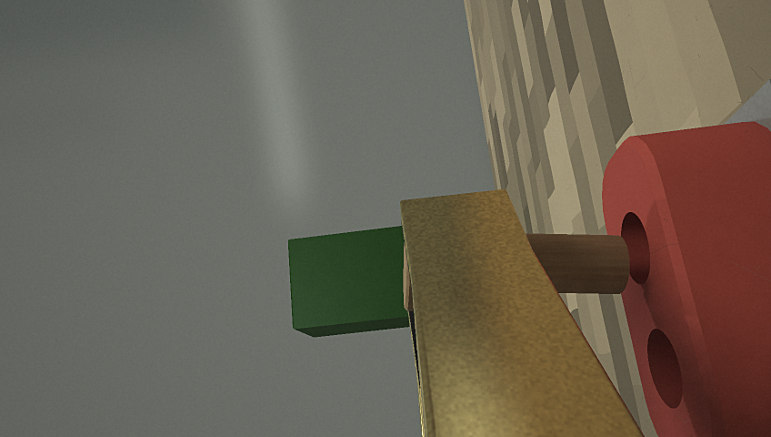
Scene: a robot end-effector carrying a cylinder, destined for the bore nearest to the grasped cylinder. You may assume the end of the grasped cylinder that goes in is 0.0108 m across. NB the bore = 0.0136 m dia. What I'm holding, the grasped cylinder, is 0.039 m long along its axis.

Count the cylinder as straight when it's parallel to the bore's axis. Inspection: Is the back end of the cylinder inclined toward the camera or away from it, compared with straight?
The back end is inclined 4° toward the camera.

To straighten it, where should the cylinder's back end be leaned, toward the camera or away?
It should be leaned away from the camera.

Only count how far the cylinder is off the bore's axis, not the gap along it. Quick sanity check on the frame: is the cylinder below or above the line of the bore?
Below

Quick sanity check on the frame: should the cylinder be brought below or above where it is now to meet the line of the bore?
Above

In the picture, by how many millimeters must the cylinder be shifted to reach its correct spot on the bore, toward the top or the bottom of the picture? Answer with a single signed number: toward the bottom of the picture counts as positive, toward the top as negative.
-2.6 mm

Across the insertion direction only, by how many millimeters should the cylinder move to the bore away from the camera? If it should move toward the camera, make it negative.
+2.0 mm

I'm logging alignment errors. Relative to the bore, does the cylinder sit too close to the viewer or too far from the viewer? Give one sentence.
It sits too close to the viewer.

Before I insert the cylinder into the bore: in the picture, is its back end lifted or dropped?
Lifted
